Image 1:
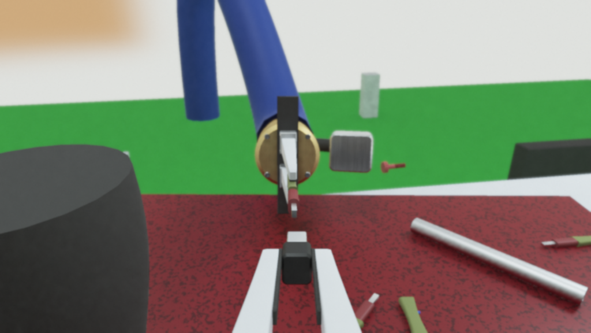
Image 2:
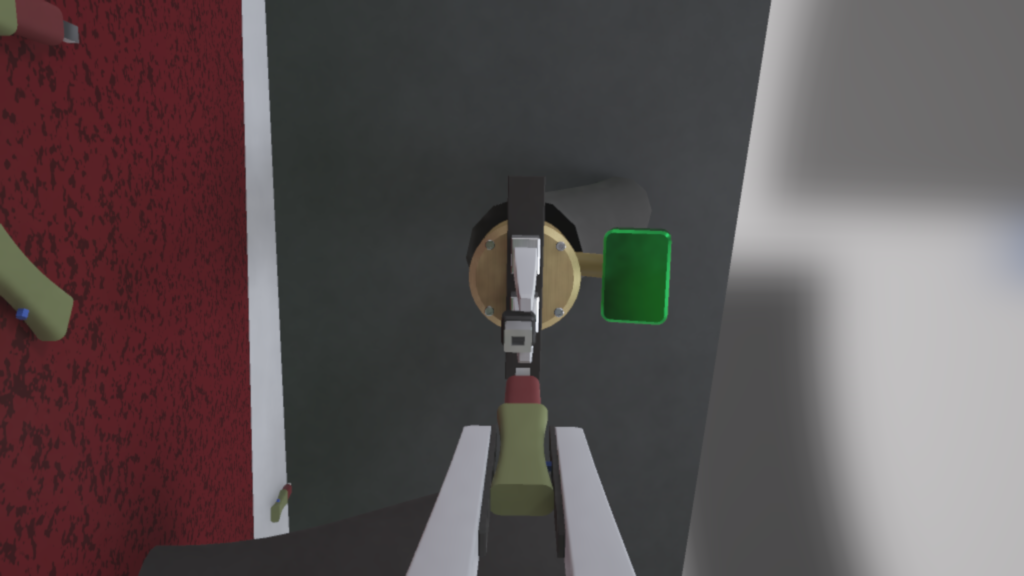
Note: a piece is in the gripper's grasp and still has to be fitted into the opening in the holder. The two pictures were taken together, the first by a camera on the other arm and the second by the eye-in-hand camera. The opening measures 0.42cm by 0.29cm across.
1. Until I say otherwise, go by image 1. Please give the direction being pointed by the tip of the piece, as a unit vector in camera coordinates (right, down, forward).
[0.03, 0.21, -0.98]
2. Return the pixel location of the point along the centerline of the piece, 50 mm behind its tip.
(292, 187)
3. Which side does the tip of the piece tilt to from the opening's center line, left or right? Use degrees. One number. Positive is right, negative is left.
2
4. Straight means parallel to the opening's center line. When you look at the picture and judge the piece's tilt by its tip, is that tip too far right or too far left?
The tip is too far right.
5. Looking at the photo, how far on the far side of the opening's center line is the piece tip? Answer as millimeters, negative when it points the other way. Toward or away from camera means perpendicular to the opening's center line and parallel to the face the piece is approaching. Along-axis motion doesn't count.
-1.5
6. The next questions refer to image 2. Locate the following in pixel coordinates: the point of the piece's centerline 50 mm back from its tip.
(521, 454)
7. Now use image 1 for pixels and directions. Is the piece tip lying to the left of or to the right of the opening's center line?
left
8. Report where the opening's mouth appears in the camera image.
(296, 242)
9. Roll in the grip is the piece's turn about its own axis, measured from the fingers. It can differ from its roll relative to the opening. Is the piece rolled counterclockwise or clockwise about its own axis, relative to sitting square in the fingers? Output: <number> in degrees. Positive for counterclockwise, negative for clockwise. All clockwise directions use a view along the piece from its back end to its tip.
0
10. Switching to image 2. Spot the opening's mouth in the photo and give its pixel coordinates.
(518, 340)
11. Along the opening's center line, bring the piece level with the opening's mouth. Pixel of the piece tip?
(522, 344)
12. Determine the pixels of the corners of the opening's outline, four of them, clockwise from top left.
(511, 336), (524, 336), (524, 345), (511, 345)
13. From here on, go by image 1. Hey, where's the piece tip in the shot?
(294, 214)
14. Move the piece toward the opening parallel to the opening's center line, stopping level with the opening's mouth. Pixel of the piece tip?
(293, 238)
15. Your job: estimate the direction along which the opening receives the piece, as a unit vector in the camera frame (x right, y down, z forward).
[0.00, 0.21, -0.98]
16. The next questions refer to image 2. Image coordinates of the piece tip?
(522, 372)
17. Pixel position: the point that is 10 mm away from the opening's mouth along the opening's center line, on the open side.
(517, 348)
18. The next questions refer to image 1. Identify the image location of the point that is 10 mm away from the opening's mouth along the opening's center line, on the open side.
(296, 232)
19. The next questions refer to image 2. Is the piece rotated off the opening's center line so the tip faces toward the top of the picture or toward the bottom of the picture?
up
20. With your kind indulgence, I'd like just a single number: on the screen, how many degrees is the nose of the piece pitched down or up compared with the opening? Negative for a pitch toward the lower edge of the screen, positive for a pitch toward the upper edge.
+2°
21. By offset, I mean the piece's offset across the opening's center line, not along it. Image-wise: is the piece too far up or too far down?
Too far down
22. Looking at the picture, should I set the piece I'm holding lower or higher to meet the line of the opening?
higher
